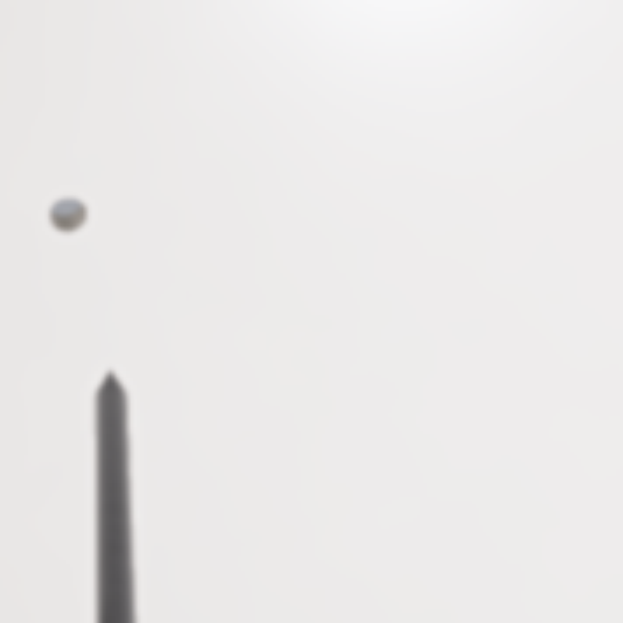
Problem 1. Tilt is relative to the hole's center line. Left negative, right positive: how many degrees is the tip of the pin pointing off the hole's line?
6°
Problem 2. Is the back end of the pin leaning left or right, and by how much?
Left, 6°
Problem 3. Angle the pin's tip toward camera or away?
toward
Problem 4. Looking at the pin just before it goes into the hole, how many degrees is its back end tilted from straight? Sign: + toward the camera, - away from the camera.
+2°
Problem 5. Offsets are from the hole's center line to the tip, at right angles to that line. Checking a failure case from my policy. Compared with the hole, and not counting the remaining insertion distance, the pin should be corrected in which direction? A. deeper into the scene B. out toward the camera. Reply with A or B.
B
